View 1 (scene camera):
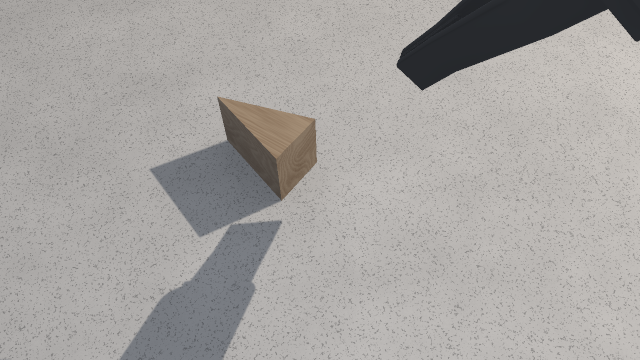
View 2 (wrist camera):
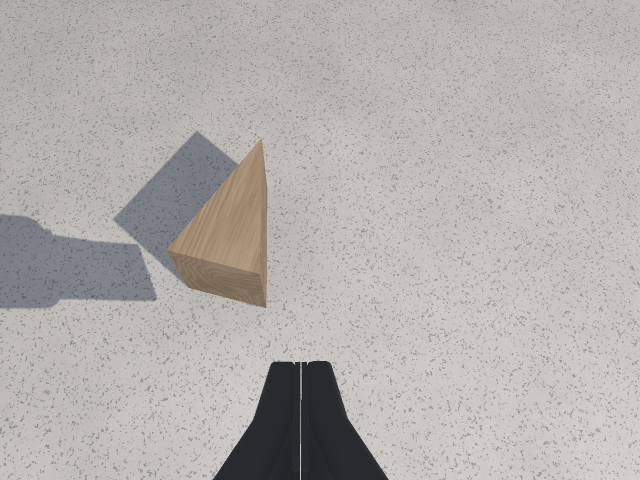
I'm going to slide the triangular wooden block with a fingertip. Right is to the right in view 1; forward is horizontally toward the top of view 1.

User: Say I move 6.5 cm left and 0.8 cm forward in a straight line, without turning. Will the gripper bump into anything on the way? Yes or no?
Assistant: No
